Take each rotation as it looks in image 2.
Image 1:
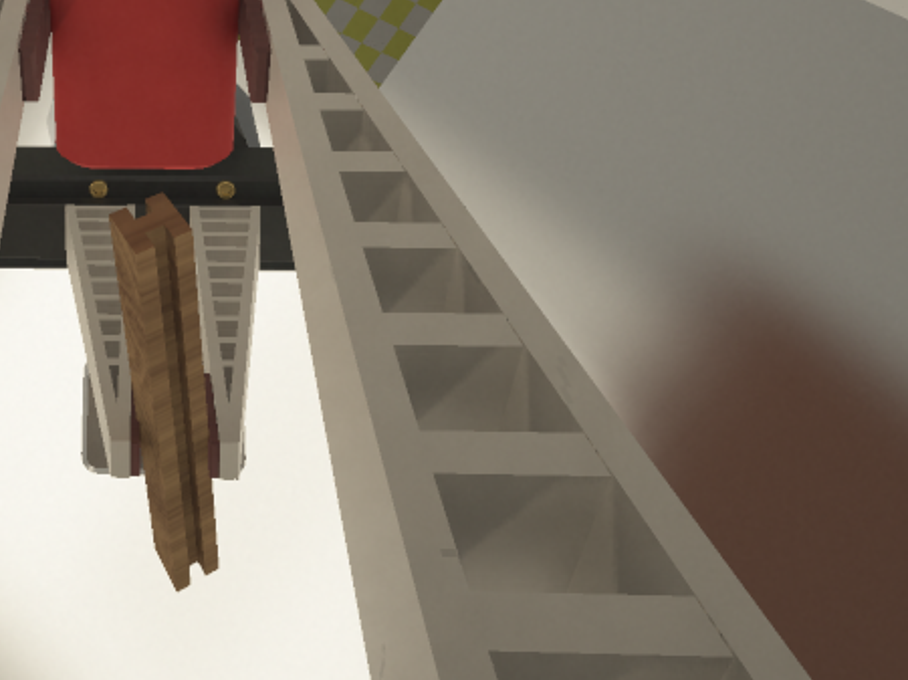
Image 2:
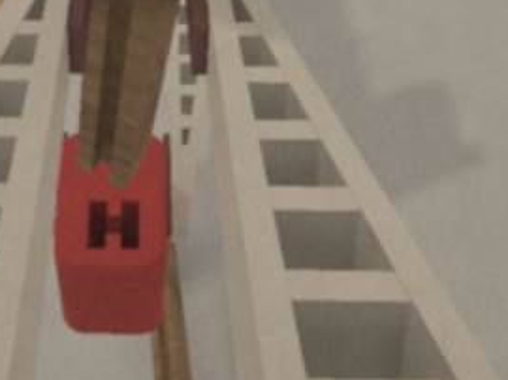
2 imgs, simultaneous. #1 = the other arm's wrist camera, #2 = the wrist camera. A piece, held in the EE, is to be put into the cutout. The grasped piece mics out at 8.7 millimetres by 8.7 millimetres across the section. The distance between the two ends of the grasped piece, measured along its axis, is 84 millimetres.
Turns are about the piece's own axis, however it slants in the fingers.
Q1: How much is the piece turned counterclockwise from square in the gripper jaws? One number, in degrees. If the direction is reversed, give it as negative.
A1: -27
